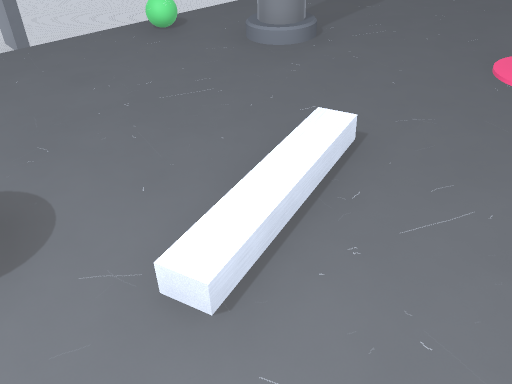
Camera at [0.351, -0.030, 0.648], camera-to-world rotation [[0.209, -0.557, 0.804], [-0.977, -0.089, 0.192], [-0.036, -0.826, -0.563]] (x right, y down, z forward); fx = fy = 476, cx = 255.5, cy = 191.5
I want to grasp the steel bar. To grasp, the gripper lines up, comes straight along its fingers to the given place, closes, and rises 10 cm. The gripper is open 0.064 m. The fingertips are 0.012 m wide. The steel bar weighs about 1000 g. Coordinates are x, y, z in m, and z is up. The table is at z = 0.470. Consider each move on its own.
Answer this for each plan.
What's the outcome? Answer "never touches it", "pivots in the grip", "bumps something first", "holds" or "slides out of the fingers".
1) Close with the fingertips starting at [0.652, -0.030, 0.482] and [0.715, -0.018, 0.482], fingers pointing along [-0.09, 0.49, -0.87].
slides out of the fingers
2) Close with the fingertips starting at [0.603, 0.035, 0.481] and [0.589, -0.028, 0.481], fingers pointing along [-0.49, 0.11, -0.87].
holds
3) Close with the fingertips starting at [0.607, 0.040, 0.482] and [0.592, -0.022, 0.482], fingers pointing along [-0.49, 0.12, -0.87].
holds
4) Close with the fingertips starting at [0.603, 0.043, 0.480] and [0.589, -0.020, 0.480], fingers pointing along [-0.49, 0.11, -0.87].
holds
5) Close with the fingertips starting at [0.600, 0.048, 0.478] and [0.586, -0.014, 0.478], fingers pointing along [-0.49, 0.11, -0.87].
holds
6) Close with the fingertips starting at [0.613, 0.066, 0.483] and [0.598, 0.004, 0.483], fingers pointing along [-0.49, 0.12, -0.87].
bumps something first
